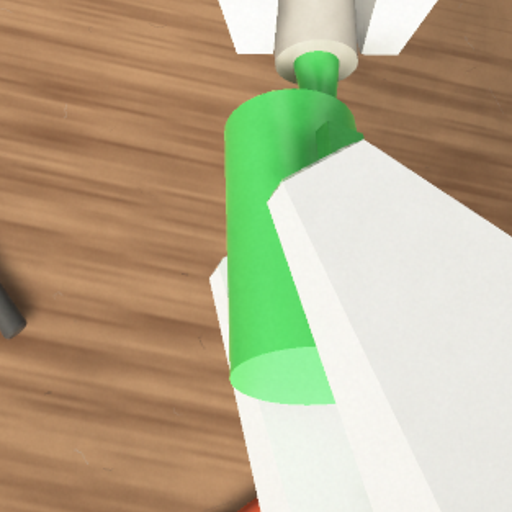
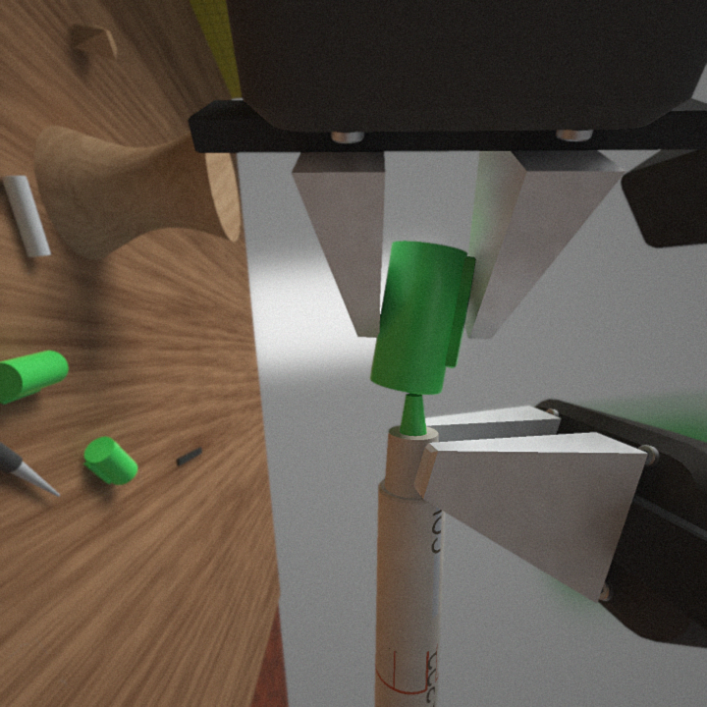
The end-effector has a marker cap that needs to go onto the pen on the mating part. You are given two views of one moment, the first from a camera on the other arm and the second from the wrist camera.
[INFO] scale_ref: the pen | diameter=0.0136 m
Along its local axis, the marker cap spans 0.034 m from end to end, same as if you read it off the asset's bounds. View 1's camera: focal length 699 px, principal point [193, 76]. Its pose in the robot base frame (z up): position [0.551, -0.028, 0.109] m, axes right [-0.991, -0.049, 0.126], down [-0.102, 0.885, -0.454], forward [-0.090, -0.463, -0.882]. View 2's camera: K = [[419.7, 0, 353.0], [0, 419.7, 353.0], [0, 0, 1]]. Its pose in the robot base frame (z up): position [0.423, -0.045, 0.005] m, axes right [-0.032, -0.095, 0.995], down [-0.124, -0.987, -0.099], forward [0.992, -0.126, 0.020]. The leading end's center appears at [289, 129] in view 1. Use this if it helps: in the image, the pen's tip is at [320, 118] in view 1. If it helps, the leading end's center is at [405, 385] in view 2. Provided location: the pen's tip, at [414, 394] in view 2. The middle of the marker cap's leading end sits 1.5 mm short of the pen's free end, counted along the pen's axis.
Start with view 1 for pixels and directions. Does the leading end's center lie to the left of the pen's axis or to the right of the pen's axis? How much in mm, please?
4 mm left
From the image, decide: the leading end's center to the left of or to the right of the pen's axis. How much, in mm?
4 mm left
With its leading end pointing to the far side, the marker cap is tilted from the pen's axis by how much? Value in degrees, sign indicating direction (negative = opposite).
8
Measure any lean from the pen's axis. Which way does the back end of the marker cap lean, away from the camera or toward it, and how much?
Toward the camera, 8 degrees.
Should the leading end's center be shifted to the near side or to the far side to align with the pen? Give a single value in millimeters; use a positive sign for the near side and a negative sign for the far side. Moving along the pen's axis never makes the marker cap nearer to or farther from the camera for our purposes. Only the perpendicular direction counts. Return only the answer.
0
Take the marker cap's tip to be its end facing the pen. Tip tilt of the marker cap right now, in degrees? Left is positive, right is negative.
+3°
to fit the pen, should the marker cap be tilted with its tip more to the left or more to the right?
right
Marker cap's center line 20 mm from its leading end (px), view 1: [302, 258]
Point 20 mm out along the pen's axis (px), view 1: [330, 255]
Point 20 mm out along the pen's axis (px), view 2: [416, 312]
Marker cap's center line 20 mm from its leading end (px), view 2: [419, 307]
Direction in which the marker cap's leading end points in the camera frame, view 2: [-0.16, 0.98, 0.12]
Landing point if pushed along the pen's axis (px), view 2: [405, 391]
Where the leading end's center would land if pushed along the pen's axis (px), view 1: [288, 120]
